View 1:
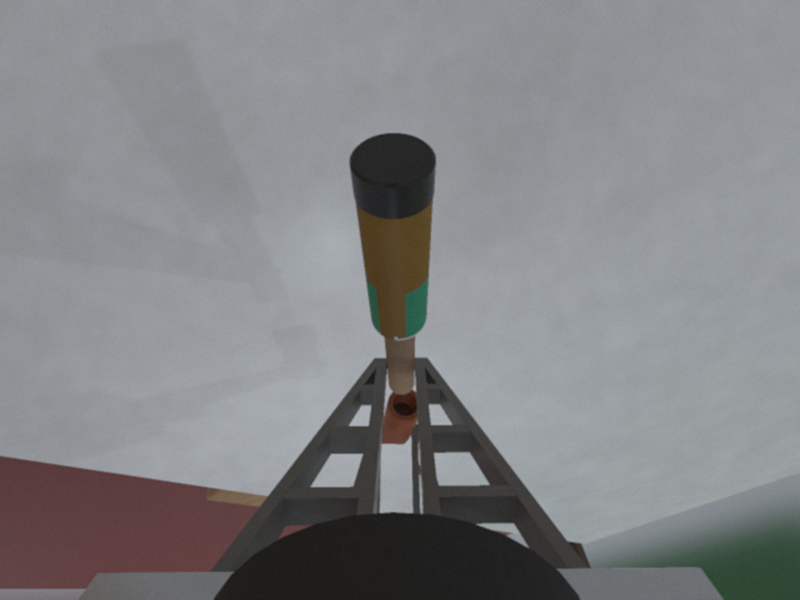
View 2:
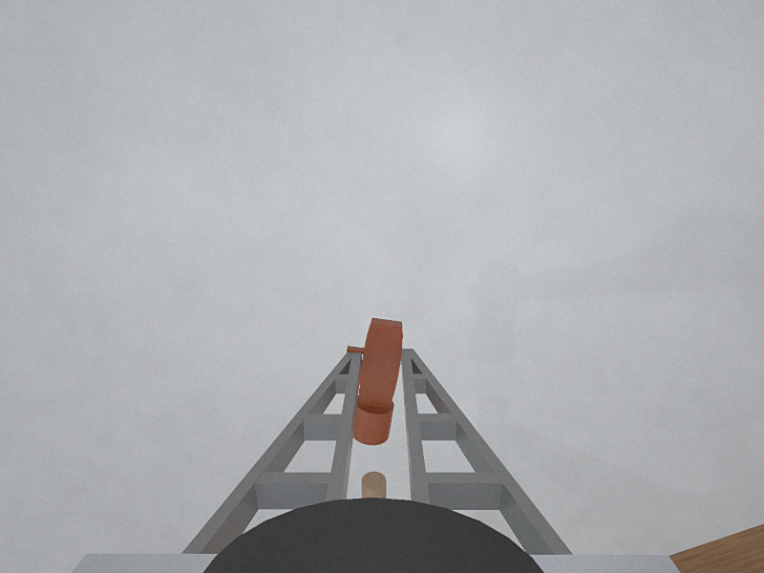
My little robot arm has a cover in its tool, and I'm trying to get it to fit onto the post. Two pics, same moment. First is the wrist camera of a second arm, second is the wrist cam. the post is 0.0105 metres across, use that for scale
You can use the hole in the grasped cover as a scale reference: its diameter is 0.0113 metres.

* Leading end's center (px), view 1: (405, 403)
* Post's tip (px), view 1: (401, 382)
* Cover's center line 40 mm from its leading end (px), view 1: (394, 433)
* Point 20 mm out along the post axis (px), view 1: (402, 401)
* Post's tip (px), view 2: (373, 480)
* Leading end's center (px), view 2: (369, 433)
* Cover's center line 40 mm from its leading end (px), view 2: (383, 343)
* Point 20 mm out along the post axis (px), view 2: (373, 439)
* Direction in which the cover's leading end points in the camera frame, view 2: [-0.14, 0.95, 0.28]
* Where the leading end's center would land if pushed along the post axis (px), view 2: (370, 479)
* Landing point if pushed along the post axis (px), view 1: (404, 381)

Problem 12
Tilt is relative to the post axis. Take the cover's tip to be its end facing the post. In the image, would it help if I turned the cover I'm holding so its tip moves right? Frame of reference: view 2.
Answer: Yes

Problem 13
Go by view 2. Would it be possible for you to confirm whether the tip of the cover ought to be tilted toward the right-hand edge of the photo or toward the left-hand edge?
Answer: It ought to be tilted toward the right-hand edge.

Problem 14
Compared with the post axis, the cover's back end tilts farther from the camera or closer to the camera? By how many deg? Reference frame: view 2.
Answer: 0°
